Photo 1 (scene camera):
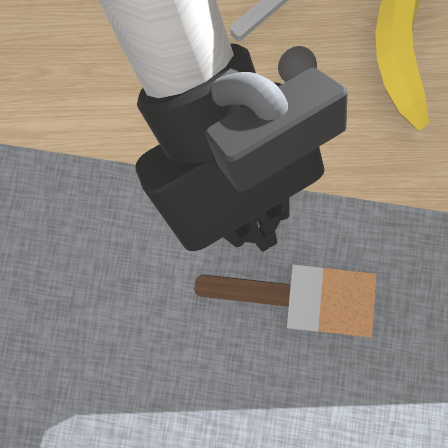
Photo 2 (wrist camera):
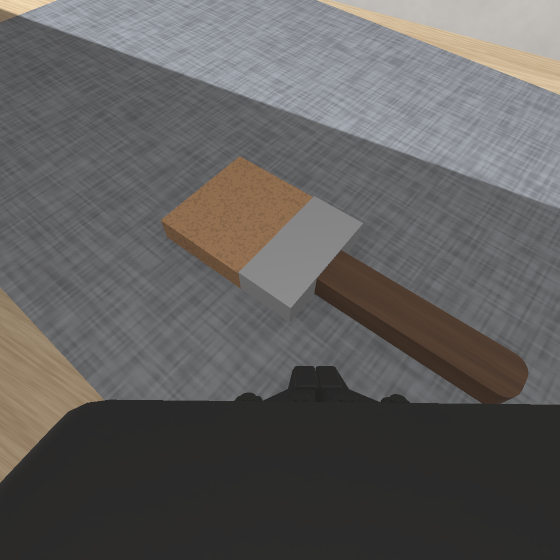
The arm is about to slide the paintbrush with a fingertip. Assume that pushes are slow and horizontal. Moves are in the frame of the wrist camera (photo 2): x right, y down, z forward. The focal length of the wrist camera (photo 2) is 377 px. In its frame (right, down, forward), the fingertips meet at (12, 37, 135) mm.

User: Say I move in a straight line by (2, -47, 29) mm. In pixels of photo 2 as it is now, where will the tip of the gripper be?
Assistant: (312, 257)

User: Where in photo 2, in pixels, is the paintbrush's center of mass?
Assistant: (308, 259)

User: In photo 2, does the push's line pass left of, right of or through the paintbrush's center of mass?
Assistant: Through it

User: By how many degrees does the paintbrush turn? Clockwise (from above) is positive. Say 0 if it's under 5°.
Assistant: 0
